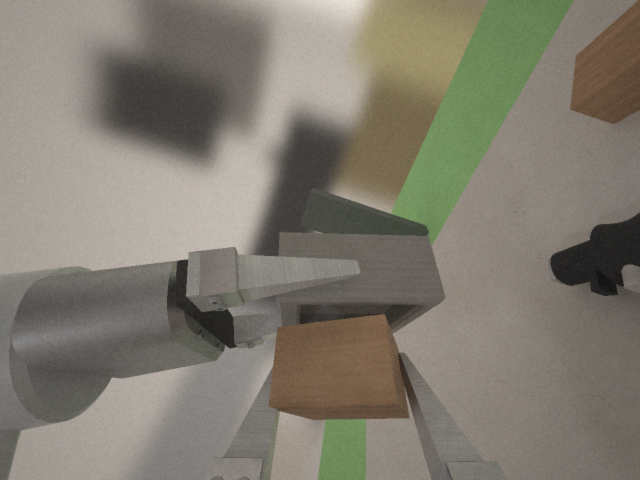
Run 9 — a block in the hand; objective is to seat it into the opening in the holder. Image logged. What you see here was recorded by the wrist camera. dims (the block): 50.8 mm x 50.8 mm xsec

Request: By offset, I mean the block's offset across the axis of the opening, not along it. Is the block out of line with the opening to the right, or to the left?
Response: left

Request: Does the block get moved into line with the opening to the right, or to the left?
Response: right

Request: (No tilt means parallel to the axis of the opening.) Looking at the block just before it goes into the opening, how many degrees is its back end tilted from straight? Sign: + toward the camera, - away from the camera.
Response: +8°

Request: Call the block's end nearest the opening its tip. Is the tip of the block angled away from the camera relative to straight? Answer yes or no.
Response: yes

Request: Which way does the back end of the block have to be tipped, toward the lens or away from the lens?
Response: Away from the lens

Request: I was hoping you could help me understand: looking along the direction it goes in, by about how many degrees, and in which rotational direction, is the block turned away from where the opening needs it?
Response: 25° counterclockwise

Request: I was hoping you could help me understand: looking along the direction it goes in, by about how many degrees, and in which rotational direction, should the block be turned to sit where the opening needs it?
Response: 25° clockwise

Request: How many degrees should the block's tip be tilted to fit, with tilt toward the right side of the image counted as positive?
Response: -2°

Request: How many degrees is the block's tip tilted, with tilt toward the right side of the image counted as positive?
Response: 2°

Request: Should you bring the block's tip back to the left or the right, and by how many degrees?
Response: The left, 2°

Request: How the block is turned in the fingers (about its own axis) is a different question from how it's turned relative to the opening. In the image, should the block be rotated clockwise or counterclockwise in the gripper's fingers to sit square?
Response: clockwise

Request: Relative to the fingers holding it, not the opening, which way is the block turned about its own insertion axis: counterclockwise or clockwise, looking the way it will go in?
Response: Counterclockwise
